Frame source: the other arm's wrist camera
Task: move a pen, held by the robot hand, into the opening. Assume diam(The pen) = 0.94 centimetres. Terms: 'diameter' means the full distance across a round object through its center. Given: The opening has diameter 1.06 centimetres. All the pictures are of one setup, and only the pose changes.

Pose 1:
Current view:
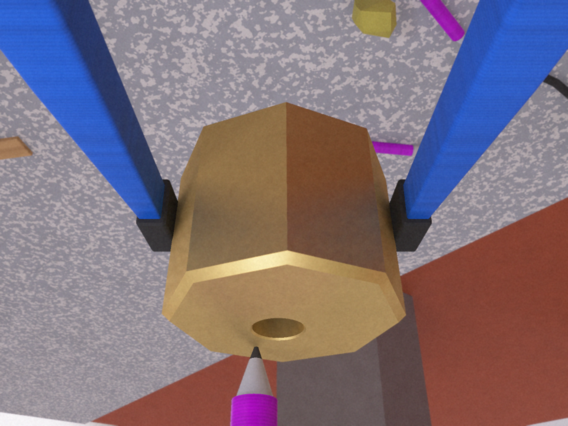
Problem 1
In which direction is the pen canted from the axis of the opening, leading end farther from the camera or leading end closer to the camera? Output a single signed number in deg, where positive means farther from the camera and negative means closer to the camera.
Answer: 0
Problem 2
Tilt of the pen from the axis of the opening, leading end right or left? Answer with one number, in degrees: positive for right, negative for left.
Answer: 0
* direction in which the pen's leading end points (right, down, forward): [0.00, -0.81, 0.58]
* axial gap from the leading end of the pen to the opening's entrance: 0.1 mm

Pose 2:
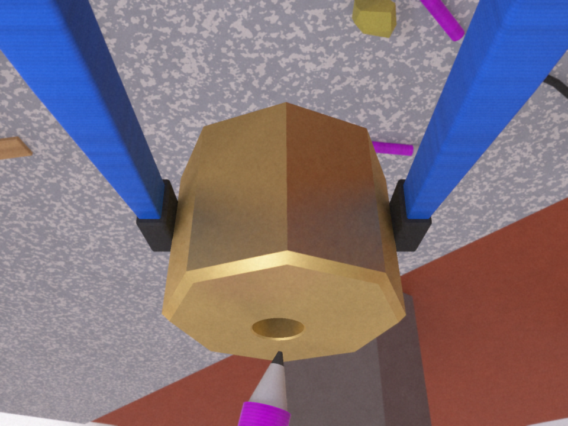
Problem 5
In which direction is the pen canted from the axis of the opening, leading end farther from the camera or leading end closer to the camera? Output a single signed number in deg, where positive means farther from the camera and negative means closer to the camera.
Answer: -5
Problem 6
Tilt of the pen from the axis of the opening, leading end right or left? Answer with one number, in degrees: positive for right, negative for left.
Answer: 13
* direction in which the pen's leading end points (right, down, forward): [0.22, -0.84, 0.50]
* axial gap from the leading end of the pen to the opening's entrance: 3.8 mm

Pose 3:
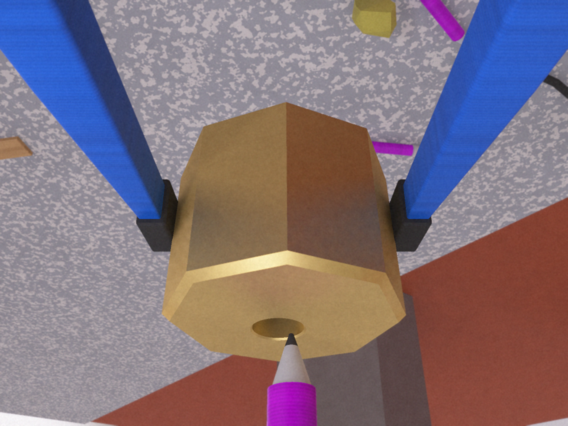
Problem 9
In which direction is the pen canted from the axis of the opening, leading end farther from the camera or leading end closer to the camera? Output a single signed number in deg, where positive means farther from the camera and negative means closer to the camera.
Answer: 0
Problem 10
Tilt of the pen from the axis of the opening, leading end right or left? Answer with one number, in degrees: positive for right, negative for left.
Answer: 0
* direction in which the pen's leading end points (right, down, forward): [0.00, -0.81, 0.58]
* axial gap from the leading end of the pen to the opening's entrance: 0.2 mm

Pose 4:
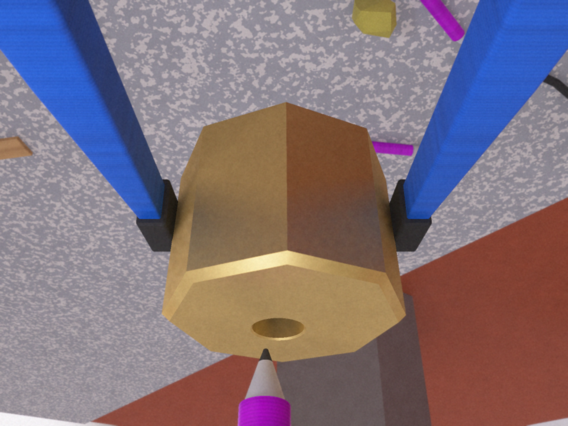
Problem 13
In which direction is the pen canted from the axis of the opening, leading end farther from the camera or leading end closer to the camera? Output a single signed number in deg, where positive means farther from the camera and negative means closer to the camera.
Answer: 7
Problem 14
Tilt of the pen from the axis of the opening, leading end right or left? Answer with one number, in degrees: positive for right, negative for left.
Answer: 0
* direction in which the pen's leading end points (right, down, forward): [-0.01, -0.74, 0.68]
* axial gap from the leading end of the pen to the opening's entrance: 4.7 mm

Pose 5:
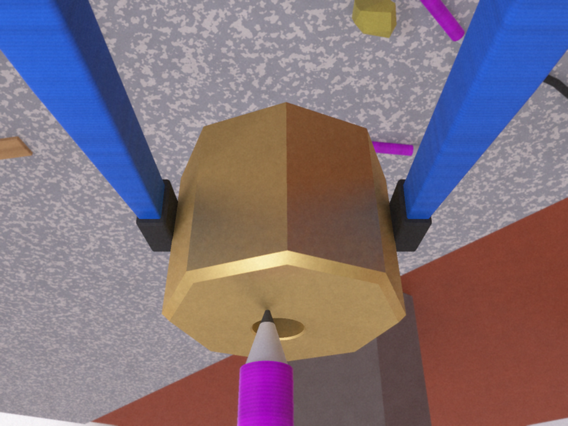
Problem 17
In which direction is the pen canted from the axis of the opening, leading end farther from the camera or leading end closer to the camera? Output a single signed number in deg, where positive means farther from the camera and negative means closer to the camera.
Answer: 0
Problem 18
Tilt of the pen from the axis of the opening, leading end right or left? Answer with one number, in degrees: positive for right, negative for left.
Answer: 0
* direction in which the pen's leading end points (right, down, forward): [0.00, -0.81, 0.58]
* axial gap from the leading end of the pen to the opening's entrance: 0.1 mm

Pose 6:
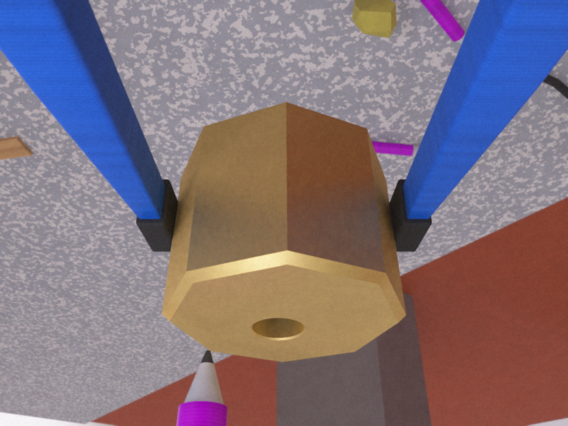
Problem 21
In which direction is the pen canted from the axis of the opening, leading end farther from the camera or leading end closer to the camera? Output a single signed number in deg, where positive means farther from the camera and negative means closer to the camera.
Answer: 0
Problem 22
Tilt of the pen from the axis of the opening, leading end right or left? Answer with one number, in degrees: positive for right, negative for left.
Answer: 0
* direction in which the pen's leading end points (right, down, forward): [0.00, -0.81, 0.58]
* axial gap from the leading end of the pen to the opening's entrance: 3.2 mm

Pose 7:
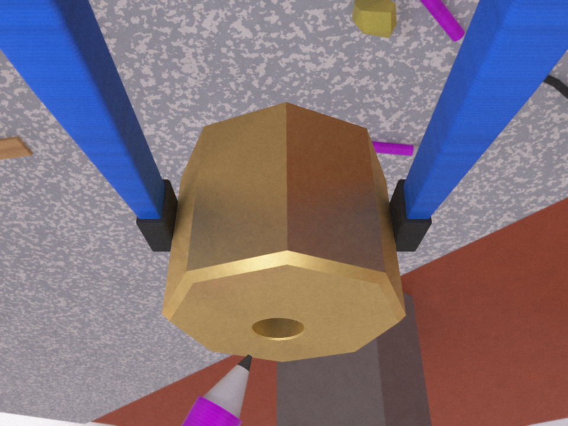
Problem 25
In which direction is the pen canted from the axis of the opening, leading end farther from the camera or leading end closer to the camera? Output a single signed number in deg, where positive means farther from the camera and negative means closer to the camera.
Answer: -7
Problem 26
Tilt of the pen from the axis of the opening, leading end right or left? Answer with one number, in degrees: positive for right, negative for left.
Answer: 28
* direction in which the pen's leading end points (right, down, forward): [0.47, -0.77, 0.44]
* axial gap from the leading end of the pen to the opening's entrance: 5.6 mm

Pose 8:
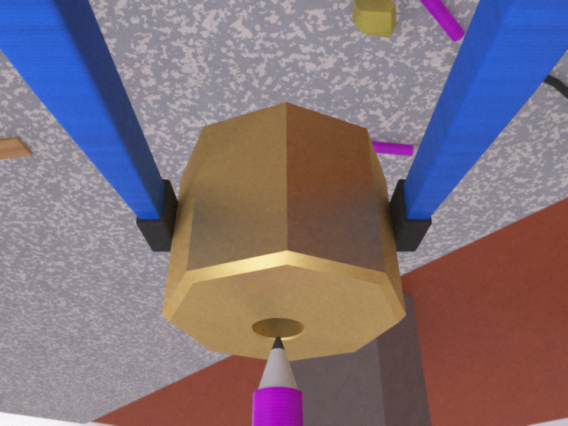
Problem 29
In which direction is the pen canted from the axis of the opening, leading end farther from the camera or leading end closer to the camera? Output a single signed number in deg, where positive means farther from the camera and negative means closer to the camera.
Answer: 0
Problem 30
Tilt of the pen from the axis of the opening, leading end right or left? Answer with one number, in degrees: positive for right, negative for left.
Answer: 0
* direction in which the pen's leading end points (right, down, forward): [0.00, -0.81, 0.58]
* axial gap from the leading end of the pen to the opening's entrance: 1.6 mm
